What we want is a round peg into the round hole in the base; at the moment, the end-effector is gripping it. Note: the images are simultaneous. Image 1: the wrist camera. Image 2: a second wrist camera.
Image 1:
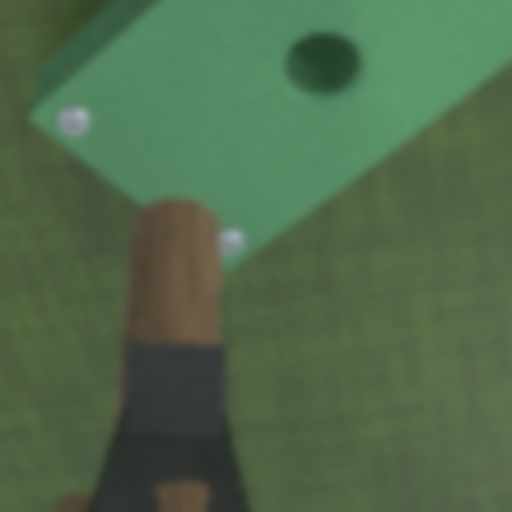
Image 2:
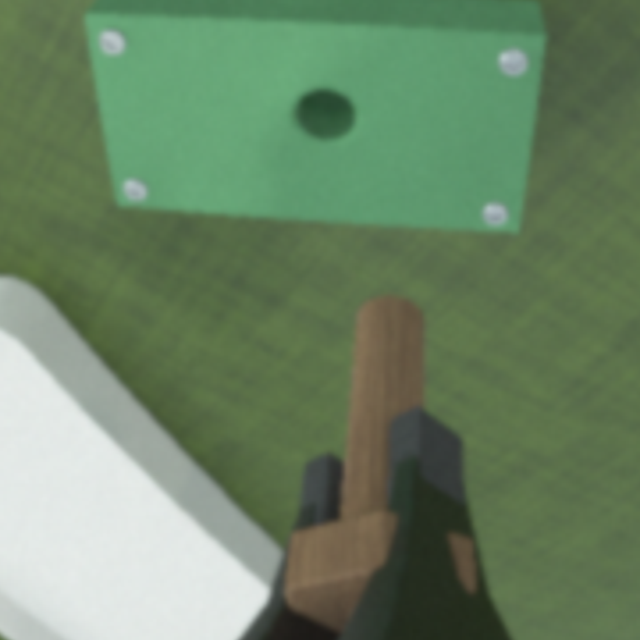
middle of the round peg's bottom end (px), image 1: (175, 229)
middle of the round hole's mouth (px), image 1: (322, 67)
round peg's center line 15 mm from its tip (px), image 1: (172, 314)
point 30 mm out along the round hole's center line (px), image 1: (337, 186)
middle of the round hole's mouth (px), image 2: (325, 117)
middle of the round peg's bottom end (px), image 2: (390, 320)
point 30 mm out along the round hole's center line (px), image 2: (303, 214)
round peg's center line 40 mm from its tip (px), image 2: (383, 514)
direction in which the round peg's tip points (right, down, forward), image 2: [0.03, -0.51, 0.86]
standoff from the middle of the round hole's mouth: 38.8 mm
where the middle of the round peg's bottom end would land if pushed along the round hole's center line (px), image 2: (402, 184)
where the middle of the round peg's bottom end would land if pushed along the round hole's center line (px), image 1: (184, 68)
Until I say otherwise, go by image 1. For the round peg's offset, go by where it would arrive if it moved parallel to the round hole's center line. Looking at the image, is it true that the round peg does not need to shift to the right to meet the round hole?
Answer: No
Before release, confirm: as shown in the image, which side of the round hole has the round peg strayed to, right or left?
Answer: Left
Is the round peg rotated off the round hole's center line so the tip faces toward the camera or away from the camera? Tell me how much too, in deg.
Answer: toward, 3 deg
